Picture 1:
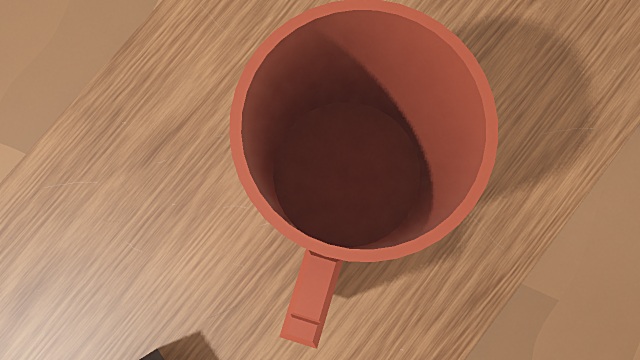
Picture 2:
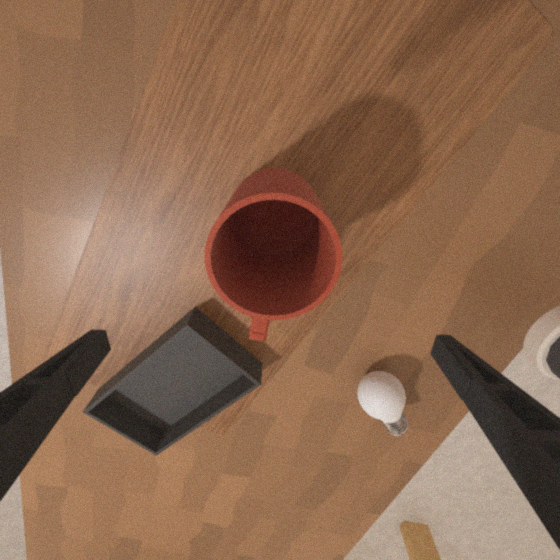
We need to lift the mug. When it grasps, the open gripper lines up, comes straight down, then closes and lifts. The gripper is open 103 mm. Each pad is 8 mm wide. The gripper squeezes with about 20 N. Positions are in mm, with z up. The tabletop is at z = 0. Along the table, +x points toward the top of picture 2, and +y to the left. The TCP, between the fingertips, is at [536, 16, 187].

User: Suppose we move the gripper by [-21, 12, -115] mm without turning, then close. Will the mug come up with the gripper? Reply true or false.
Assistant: true
